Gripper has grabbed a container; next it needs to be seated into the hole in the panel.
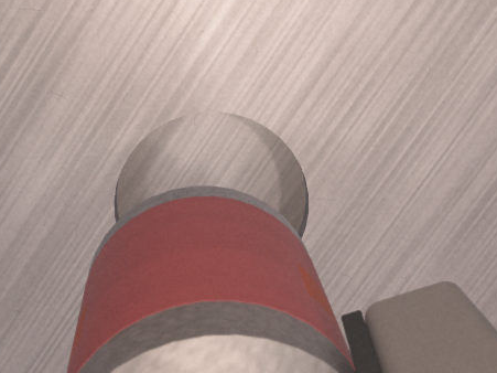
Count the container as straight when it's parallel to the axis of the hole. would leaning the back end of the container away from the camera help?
no
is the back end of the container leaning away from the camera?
yes
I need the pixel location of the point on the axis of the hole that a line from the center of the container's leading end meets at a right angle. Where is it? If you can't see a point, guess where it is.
(218, 338)
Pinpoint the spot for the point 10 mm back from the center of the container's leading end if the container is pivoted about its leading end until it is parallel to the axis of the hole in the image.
(201, 326)
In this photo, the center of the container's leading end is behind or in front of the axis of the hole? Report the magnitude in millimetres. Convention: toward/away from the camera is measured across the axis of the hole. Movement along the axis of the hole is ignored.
7 mm in front
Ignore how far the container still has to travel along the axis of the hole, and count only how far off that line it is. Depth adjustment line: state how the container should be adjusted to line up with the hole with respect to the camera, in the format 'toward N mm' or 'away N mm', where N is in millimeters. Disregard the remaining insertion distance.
away 7 mm
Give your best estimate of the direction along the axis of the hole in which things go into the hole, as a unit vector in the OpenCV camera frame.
[-0.04, -0.21, 0.98]
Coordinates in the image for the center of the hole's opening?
(211, 206)
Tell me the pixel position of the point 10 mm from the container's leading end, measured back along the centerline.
(204, 329)
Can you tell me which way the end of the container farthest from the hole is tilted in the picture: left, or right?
Right
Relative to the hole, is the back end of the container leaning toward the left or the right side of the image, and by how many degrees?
Toward the right side, 2 degrees
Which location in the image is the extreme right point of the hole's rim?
(308, 203)
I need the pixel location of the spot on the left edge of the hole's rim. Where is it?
(114, 210)
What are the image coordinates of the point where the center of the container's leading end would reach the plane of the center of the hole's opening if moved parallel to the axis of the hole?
(200, 170)
